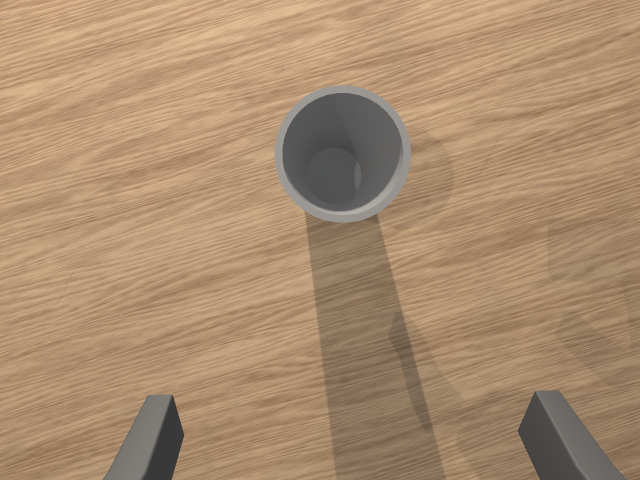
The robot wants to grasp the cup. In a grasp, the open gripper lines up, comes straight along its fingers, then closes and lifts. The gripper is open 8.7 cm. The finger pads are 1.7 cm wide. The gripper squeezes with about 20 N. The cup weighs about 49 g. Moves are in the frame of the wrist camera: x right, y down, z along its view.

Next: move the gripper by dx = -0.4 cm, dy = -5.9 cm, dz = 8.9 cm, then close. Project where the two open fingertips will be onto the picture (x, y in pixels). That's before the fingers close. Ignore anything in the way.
(235, 208) and (421, 207)

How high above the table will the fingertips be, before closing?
8.6 cm

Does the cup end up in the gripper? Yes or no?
No

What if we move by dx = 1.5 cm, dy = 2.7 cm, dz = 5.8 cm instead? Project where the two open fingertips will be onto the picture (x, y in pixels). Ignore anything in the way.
(268, 421) and (490, 418)

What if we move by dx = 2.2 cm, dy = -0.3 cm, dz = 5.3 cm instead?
(285, 346) and (513, 344)
